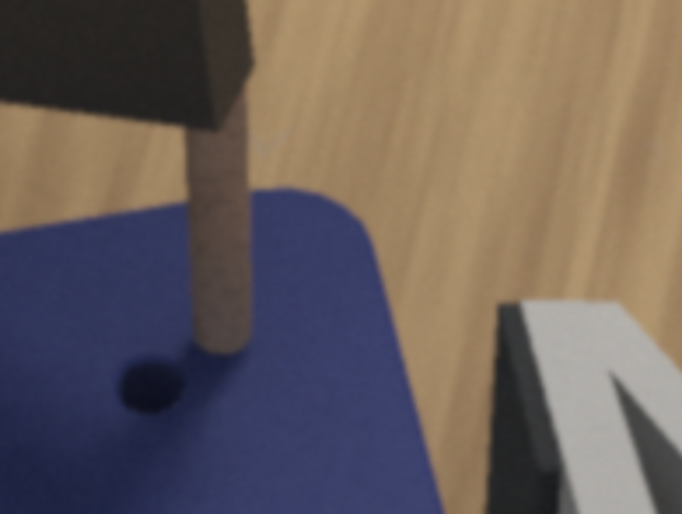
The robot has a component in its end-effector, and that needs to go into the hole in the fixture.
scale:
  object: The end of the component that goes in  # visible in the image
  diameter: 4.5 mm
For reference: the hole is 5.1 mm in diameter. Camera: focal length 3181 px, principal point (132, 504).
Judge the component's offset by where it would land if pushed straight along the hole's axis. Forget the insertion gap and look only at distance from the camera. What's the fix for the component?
Move it toward the camera.
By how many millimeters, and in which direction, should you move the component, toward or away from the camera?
3.4 mm toward the camera
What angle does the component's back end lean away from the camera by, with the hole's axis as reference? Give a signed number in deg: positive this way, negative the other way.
-1.1
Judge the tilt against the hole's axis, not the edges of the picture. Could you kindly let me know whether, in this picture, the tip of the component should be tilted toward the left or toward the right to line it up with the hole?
The tip should be tilted toward the right.
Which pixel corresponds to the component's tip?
(222, 330)
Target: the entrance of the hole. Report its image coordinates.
(149, 384)
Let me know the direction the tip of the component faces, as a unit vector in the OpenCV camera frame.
[0.04, 0.59, 0.81]
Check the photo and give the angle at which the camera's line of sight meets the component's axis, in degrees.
39.0
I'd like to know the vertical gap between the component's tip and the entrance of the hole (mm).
1.3
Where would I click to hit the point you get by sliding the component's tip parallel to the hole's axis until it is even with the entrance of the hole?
(223, 341)
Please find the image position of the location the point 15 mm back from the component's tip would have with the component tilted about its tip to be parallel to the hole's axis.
(211, 196)
